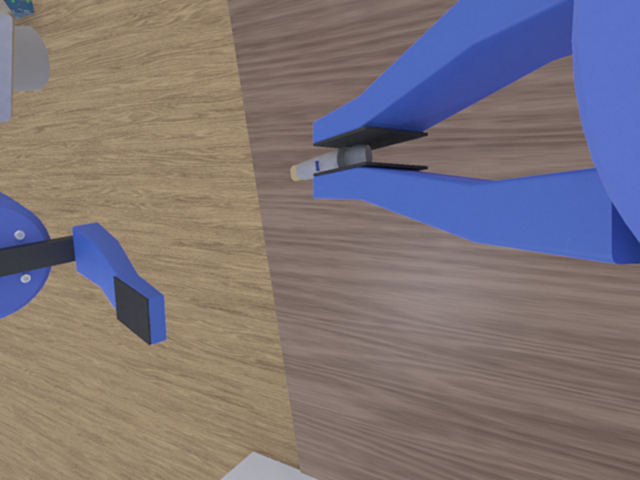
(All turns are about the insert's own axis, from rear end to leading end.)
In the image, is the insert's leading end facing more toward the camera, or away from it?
away

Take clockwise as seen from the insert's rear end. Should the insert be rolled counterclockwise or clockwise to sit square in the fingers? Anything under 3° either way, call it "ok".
clockwise

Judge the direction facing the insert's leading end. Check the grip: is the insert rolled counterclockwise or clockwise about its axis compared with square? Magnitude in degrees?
6.4° clockwise
